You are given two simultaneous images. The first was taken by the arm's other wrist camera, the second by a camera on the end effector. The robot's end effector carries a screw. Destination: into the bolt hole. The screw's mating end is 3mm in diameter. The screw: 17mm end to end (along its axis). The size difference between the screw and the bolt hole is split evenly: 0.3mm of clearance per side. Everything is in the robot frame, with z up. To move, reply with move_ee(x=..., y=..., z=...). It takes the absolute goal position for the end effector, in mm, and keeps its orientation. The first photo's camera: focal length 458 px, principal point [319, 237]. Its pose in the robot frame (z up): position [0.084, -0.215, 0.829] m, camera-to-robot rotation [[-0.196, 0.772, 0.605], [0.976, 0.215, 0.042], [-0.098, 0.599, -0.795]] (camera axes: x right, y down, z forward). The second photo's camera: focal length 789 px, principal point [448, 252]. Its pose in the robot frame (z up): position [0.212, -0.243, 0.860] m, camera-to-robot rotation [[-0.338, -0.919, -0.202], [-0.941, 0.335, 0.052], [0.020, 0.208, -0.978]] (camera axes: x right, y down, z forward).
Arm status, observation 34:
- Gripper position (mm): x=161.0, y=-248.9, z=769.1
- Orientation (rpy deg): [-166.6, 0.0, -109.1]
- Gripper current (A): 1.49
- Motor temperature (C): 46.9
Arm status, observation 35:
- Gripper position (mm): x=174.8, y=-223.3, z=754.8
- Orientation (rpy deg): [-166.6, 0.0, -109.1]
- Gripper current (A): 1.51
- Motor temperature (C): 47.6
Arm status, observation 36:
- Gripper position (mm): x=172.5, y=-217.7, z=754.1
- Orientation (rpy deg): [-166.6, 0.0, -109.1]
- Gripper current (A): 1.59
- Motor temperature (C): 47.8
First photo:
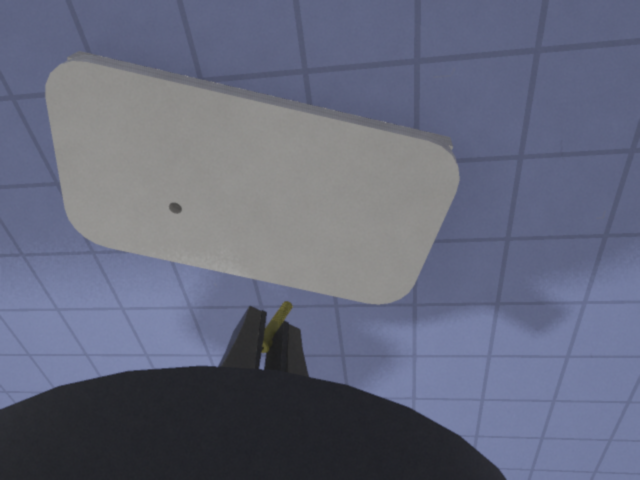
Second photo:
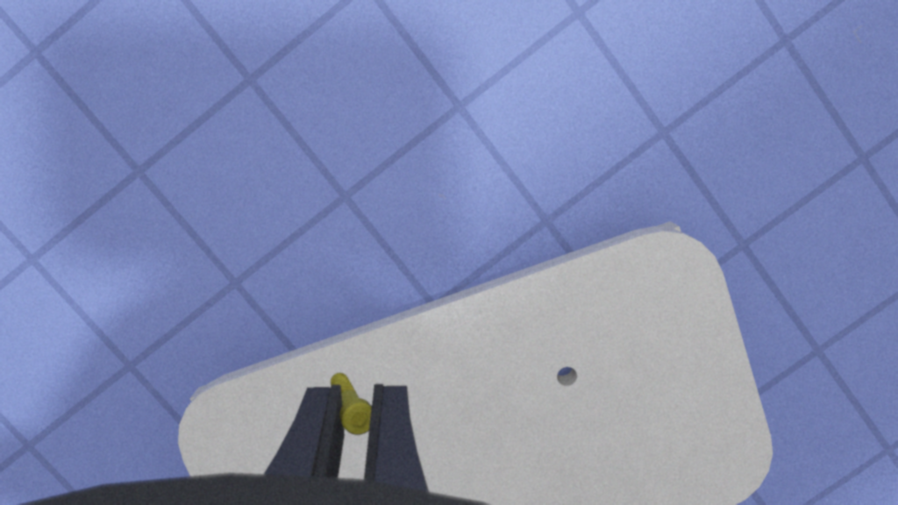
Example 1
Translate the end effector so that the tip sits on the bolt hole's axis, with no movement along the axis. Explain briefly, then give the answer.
Now at x=172.5, y=-217.7, z=754.1
Move by x=-15.9, y=-34.2, z=0.0
x: 172.5 - 15.9 = 156.6
y: -217.7 - 34.2 = -251.9
z: 754.1 + 0.0 = 754.1
Final answer: move_ee(x=156.6, y=-251.9, z=754.1)
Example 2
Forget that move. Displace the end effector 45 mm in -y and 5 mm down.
move_ee(x=172.5, y=-262.7, z=749.1)
